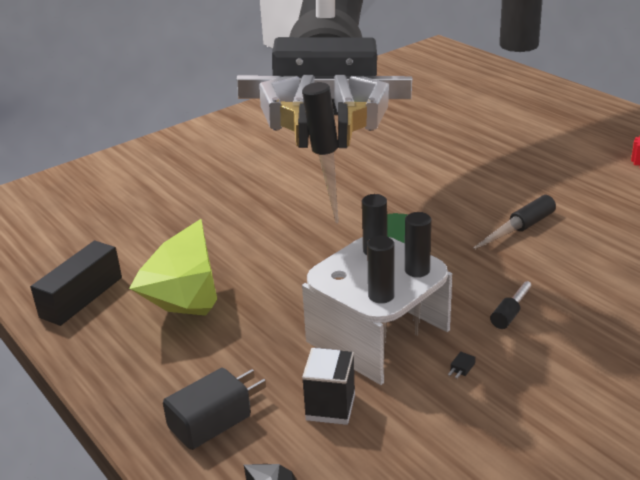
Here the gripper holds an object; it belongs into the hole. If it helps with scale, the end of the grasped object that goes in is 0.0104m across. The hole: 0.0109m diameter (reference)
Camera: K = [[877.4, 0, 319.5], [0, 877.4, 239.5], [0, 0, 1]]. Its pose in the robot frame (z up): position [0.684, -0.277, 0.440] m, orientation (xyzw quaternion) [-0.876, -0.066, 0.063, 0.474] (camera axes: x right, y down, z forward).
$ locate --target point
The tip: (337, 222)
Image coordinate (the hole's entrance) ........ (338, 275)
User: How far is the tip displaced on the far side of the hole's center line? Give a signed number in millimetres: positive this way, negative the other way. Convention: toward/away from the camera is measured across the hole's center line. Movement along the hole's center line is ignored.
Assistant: 11
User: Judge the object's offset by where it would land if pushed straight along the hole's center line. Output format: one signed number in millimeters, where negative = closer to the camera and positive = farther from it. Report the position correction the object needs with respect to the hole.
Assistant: -11
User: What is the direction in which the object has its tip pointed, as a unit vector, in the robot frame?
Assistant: [0.10, 0.01, -1.00]
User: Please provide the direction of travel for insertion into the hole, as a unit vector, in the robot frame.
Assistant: [0.00, 0.00, -1.00]
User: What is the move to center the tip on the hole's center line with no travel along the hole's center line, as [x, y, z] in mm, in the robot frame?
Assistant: [1.7, -11.0, 0.0]
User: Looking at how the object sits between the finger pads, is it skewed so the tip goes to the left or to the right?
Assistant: Right
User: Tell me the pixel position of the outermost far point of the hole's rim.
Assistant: (338, 270)
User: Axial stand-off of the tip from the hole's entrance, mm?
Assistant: 35 mm
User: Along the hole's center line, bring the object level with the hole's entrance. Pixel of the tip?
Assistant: (338, 265)
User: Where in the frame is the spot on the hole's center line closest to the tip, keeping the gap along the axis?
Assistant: (336, 231)
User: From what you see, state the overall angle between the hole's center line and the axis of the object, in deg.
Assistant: 6
